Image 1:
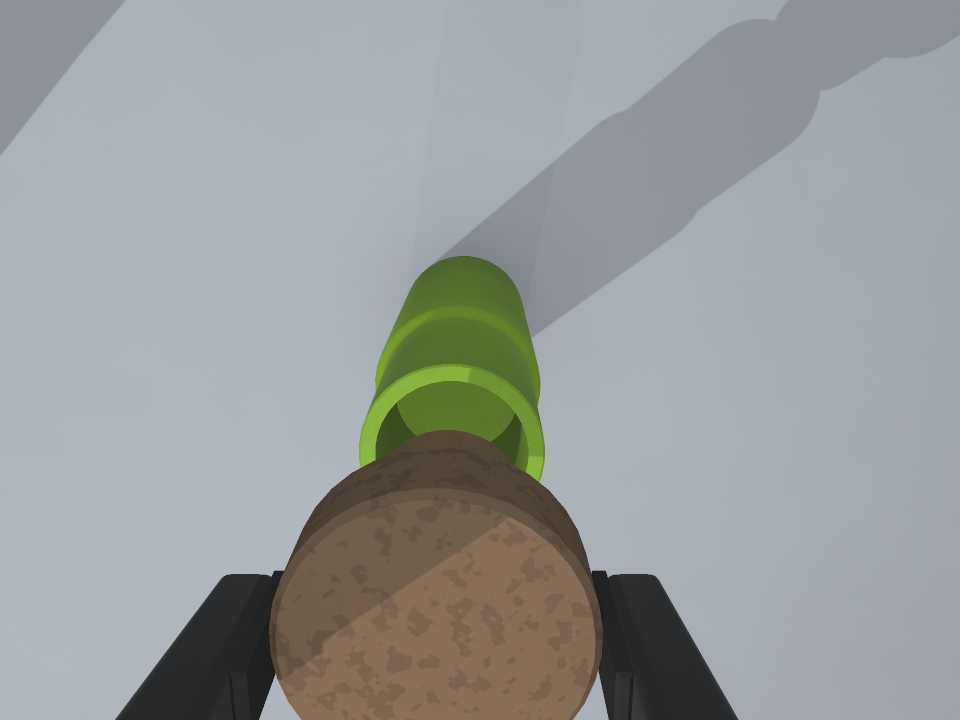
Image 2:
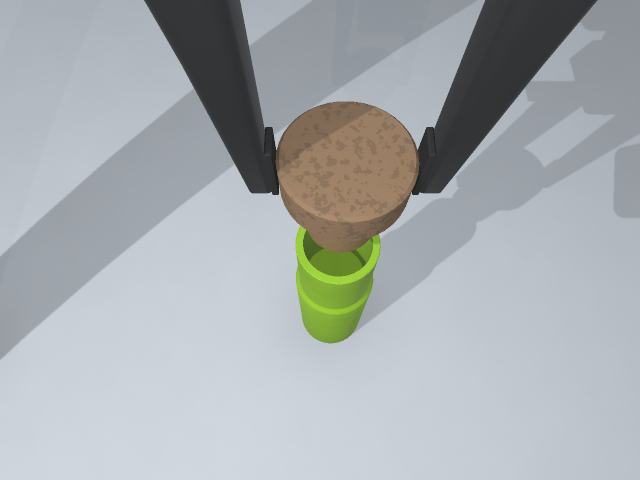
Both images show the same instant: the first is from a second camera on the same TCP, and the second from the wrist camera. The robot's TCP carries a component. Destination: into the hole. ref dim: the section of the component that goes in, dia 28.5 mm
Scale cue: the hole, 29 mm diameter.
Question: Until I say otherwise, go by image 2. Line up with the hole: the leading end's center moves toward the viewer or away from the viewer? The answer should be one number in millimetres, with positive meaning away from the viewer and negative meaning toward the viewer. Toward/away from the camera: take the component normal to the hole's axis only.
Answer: 0.0
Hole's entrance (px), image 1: [451, 454]
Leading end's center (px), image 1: [447, 502]
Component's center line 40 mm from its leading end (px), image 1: [435, 646]
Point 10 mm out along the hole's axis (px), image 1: [450, 475]
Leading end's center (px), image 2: [340, 220]
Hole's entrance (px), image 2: [338, 243]
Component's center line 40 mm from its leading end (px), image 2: [347, 155]
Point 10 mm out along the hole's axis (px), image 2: [339, 233]
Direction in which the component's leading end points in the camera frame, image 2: [0.00, 0.38, 0.92]
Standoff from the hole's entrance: 21.6 mm
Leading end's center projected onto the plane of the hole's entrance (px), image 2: [338, 243]
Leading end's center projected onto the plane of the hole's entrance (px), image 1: [451, 454]
